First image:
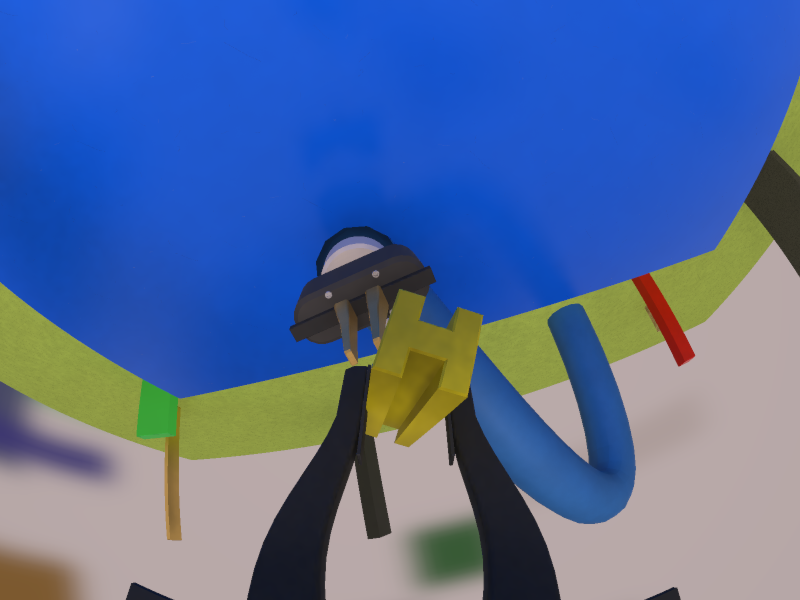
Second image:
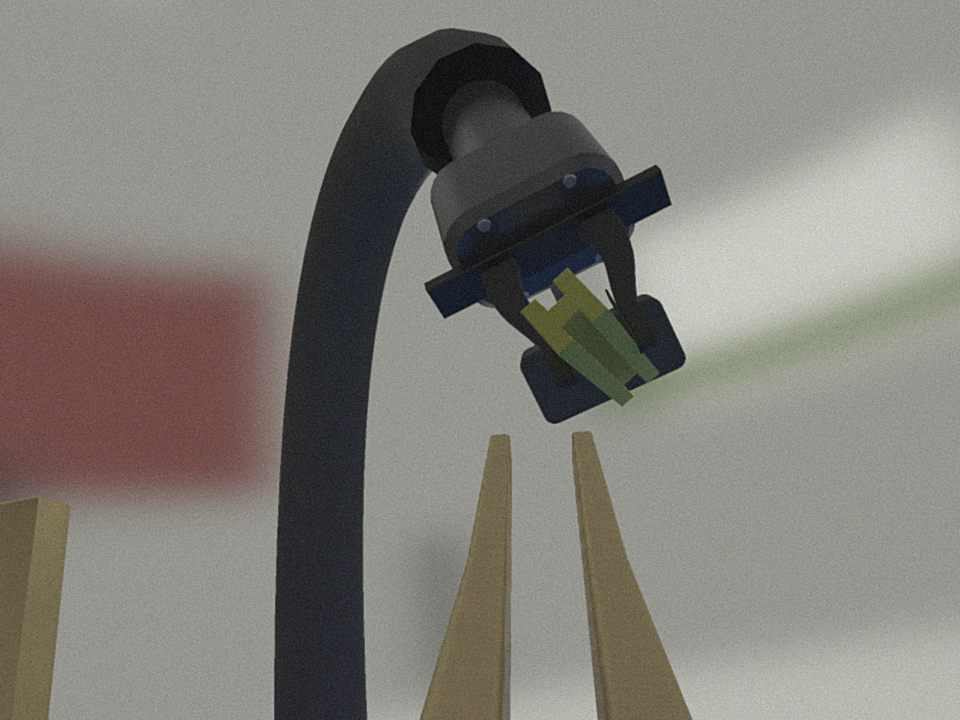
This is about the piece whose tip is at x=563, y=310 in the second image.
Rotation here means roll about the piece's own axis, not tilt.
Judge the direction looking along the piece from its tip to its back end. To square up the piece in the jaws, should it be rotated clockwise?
yes
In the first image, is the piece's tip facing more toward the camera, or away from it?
away
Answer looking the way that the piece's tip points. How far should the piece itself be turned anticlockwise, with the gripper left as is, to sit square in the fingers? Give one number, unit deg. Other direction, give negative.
15
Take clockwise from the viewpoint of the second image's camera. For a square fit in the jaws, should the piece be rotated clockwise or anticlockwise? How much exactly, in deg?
clockwise, 15°
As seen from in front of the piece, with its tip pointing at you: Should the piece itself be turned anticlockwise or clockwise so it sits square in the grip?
clockwise
